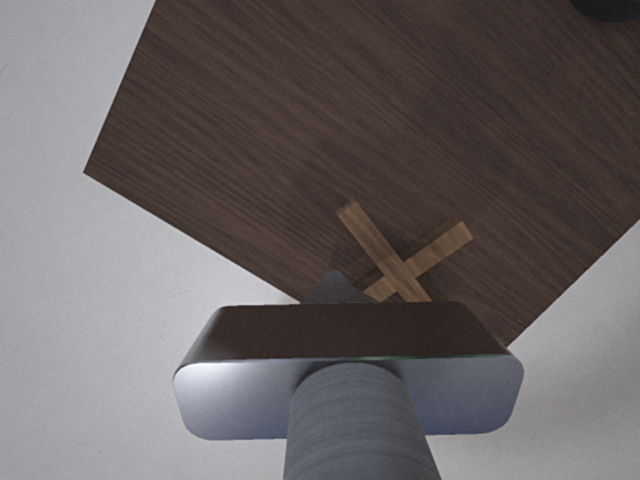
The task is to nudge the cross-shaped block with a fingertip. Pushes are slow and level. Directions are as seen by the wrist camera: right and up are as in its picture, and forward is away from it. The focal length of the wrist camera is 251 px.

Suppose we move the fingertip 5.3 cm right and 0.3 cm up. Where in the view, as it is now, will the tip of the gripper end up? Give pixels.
(407, 270)

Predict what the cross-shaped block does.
It slides along with almost no turn.
